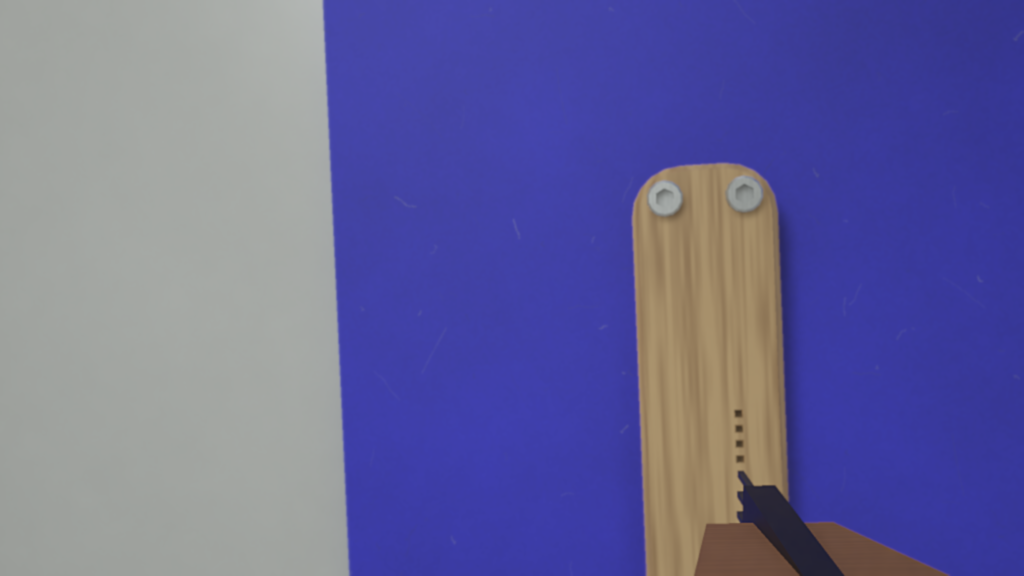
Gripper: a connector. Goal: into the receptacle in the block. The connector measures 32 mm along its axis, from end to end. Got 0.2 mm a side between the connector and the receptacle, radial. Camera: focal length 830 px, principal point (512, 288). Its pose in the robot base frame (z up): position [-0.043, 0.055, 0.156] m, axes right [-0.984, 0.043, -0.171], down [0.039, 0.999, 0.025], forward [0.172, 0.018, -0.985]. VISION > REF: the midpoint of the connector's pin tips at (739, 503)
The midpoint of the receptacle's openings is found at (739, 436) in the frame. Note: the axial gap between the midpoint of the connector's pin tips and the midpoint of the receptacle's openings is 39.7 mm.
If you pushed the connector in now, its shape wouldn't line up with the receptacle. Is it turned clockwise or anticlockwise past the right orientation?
It's turned clockwise past it.
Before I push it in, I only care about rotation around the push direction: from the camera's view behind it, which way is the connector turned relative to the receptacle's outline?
Clockwise
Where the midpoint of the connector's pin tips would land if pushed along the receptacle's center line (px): (716, 437)
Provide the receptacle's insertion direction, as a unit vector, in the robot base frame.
[0.00, 0.00, -1.00]
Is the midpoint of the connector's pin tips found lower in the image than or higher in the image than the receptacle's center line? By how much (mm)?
Lower, 0.3 mm
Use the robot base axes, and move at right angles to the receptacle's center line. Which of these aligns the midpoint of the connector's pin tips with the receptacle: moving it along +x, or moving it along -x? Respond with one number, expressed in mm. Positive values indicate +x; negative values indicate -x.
-3.8
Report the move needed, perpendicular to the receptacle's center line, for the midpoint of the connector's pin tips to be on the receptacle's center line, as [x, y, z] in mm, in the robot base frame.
[-3.8, -0.1, 0.0]
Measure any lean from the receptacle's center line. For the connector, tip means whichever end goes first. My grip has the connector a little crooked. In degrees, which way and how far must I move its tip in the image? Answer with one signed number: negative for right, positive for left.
-9°
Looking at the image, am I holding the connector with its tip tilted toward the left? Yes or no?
Yes
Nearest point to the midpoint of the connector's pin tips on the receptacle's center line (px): (772, 503)
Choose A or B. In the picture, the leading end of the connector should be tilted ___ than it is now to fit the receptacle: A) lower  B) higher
A
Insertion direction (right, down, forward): [0.17, -0.02, 0.99]
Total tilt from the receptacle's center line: 12 degrees
